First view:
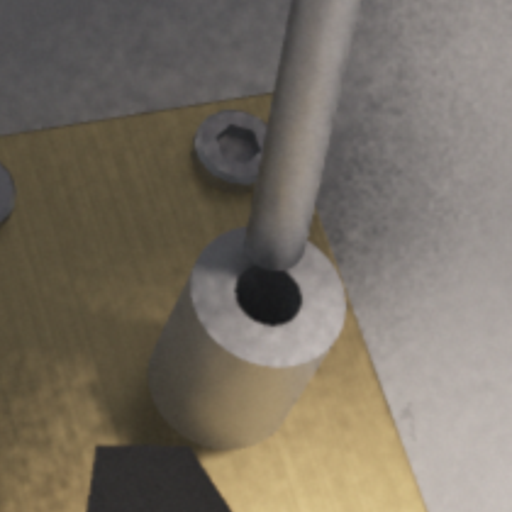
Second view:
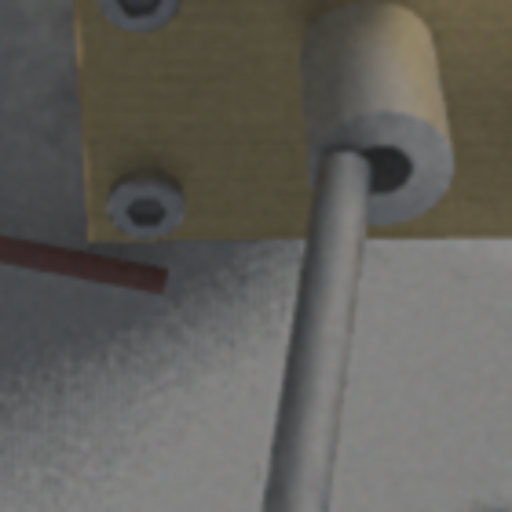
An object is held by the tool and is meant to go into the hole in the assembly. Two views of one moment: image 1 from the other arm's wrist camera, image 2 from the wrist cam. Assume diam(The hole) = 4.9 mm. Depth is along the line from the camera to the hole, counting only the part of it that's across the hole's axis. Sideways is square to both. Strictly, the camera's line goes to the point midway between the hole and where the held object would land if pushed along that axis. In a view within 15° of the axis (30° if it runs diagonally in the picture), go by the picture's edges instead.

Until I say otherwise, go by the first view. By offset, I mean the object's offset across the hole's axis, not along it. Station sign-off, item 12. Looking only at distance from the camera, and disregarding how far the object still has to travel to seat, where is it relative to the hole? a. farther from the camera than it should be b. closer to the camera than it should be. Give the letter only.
a

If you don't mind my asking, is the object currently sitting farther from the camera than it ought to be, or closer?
farther

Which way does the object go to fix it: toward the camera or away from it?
Toward the camera, 2.8 mm.

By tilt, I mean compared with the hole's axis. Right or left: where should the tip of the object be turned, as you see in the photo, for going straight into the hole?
left

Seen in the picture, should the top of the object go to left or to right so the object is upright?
right

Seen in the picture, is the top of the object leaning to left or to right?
left

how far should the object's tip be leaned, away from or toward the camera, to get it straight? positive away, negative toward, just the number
+3.6°

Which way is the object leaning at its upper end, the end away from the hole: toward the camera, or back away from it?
Back away from it

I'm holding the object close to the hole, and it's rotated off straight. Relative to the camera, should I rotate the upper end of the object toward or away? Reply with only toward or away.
toward
